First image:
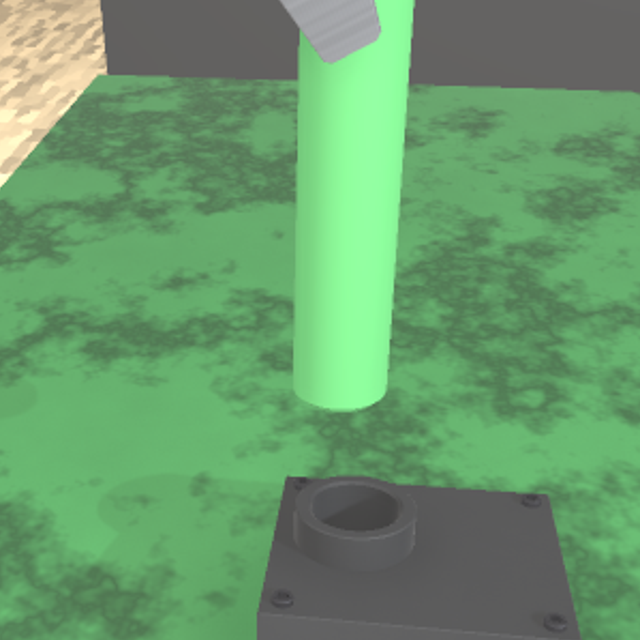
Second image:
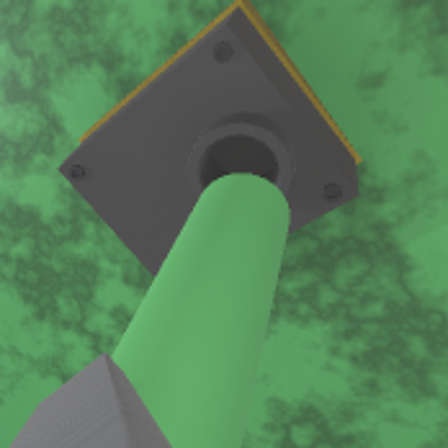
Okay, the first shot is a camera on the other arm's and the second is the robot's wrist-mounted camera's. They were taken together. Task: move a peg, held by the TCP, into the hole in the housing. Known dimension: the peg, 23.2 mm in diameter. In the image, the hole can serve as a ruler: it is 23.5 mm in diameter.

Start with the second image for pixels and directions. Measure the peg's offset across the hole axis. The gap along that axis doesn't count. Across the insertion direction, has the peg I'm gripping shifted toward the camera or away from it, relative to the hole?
It has shifted toward the camera.

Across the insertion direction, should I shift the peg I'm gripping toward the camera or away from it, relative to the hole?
I should shift it away from the camera.

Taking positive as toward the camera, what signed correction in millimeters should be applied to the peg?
-4 mm

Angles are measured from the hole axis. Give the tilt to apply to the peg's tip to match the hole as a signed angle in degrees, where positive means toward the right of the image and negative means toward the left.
-3°

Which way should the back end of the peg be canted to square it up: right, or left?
It should be canted right.

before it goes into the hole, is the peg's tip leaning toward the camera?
no

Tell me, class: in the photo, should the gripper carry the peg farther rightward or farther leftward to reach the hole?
It should carry it farther leftward.
